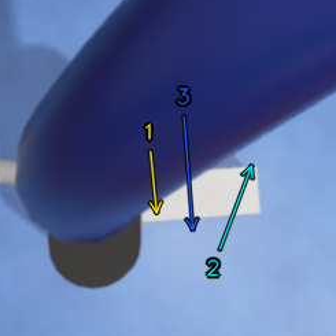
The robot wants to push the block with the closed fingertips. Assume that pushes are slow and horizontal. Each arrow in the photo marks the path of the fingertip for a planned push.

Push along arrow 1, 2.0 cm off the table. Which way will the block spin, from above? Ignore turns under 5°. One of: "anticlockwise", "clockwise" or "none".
anticlockwise
